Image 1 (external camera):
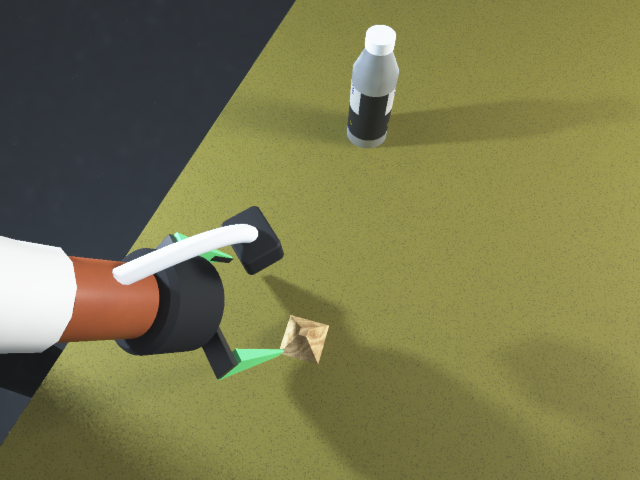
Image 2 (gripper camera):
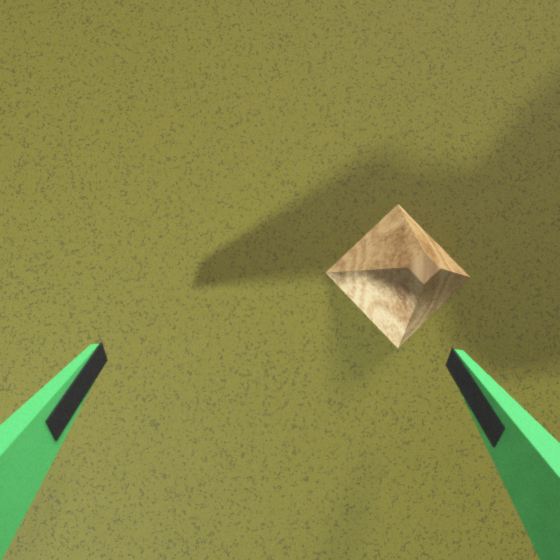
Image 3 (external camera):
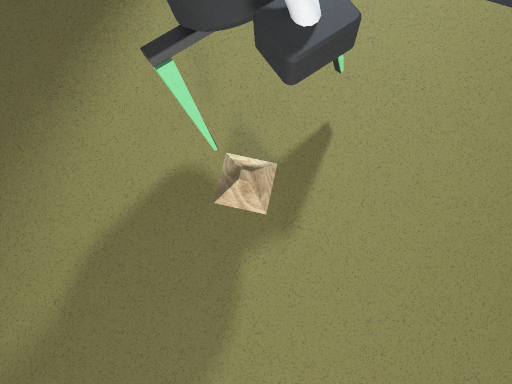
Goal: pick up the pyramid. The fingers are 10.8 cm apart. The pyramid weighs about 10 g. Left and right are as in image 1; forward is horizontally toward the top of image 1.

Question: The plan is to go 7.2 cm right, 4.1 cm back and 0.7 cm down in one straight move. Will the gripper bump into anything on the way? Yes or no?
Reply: No
